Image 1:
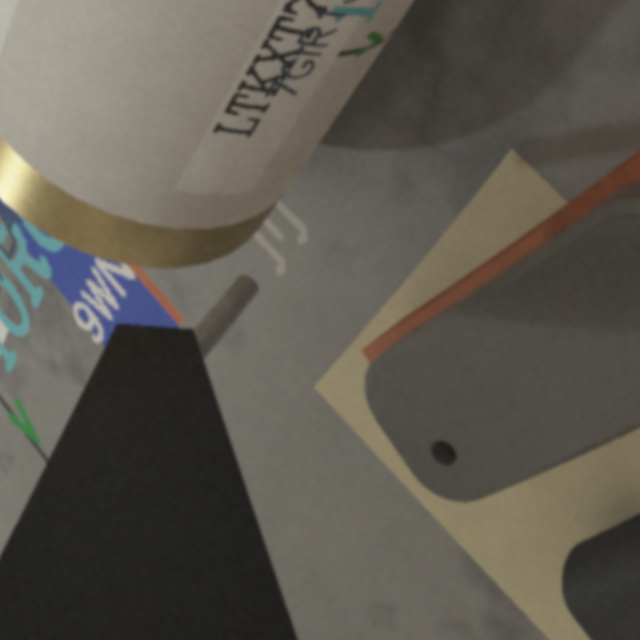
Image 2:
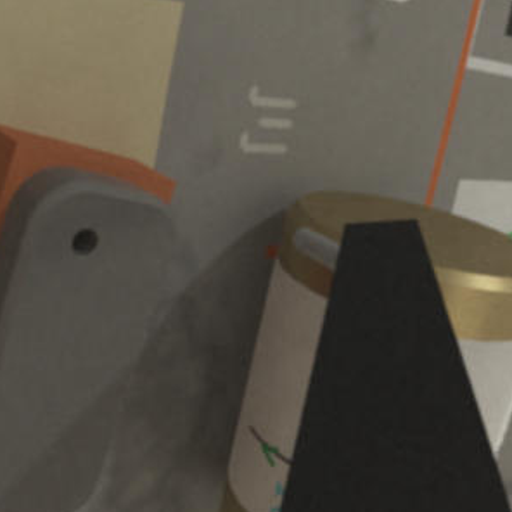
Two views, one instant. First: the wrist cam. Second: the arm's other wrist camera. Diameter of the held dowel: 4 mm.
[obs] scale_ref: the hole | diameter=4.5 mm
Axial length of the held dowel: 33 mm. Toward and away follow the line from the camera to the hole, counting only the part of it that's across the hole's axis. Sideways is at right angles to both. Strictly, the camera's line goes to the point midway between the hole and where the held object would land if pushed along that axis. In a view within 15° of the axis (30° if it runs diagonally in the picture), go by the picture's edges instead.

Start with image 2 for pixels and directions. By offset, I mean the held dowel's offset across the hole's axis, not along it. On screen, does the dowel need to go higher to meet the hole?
No
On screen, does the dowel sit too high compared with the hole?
Yes
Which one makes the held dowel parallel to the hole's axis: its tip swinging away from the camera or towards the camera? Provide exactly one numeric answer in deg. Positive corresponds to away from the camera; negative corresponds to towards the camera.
-16.0
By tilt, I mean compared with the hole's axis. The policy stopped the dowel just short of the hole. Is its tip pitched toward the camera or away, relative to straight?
Its tip is pitched away from the camera.
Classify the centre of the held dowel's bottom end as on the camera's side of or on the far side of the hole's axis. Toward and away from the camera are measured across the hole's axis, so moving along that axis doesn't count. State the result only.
far side
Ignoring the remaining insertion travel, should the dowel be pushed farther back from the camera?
No.
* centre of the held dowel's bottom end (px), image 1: [247, 285]
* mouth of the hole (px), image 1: [443, 453]
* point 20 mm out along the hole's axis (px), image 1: [371, 525]
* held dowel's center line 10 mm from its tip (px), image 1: [215, 324]
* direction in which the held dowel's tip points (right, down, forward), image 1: [0.53, -0.49, 0.69]
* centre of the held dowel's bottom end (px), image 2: [303, 238]
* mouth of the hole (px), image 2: [85, 243]
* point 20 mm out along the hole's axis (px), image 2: [151, 293]
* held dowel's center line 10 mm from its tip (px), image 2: [329, 253]
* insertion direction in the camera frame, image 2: [-0.65, -0.35, 0.67]
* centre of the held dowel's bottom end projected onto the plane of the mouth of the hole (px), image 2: [284, 229]
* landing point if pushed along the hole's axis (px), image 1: [268, 273]
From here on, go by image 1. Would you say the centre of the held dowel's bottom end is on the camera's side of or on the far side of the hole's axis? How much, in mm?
far side, 6 mm
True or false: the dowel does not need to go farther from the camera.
True
